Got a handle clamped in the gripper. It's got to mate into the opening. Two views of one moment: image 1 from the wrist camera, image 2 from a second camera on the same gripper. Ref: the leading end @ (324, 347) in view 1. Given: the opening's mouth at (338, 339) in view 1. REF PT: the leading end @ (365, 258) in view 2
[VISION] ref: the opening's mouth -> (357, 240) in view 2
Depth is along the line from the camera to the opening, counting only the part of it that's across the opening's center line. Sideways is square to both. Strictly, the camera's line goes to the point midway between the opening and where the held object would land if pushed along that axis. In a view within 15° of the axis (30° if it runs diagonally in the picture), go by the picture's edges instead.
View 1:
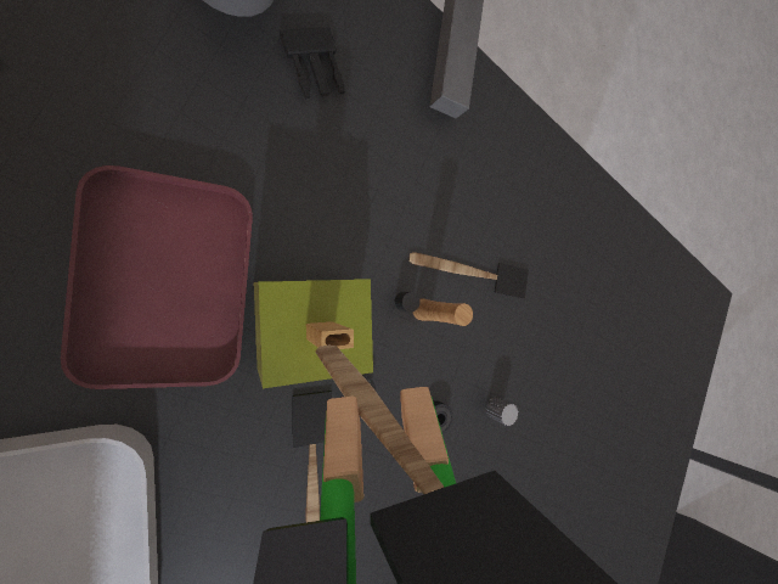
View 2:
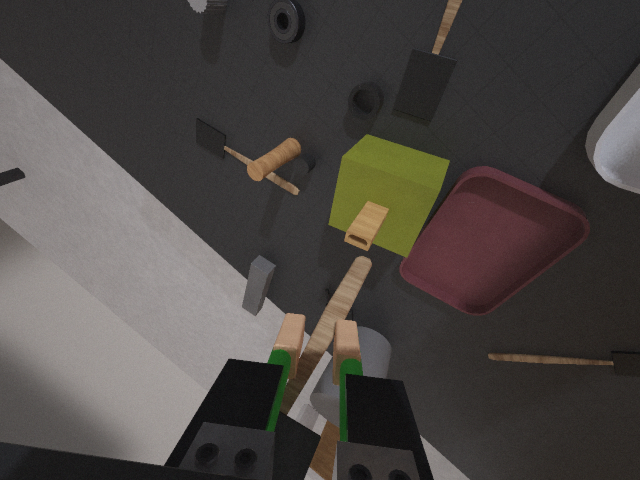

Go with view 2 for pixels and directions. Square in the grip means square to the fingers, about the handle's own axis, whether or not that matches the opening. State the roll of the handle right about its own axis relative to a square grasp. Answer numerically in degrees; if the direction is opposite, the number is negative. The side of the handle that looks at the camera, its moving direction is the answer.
6

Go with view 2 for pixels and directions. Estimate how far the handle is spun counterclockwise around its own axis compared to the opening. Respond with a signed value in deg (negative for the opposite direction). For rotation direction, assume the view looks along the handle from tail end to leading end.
2

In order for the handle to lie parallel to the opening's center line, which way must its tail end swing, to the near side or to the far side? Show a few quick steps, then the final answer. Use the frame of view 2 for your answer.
If it were straight, the handle would be seen about 44° from end-on
It's seen about 35° from end-on
Its tail end leans 44 - 35 = 9° to the near side, so its leading end points to the far side
Answer: far side
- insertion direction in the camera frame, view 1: [-0.41, -0.02, 0.91]
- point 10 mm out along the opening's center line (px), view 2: (351, 249)
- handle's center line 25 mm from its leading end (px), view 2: (352, 282)
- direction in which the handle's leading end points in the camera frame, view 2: [0.41, -0.45, 0.79]
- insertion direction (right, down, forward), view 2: [0.44, -0.56, 0.70]
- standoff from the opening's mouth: 13.3 mm
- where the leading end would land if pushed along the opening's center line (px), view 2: (372, 246)
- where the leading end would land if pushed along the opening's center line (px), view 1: (318, 343)

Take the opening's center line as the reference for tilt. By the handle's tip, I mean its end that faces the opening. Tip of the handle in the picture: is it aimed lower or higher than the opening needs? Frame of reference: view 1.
higher

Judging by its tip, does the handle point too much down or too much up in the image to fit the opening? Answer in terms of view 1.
up

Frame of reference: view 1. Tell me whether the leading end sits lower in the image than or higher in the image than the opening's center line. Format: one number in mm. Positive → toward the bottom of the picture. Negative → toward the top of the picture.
6.4

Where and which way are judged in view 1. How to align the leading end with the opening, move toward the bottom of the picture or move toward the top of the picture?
up
